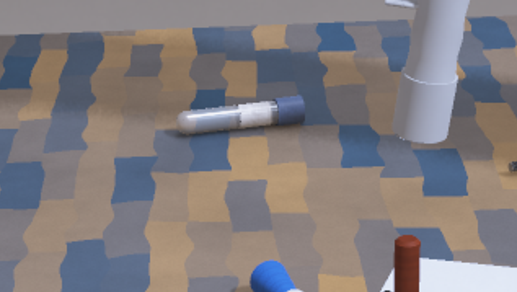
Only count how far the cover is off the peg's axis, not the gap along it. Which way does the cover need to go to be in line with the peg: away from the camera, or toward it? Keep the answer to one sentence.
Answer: It needs to go away from the camera.

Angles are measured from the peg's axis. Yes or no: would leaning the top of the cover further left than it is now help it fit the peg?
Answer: yes

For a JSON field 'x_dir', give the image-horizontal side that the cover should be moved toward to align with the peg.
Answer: left

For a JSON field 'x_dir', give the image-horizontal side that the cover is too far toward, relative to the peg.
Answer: right

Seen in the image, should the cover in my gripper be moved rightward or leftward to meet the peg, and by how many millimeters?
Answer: Leftward, 2.0 mm
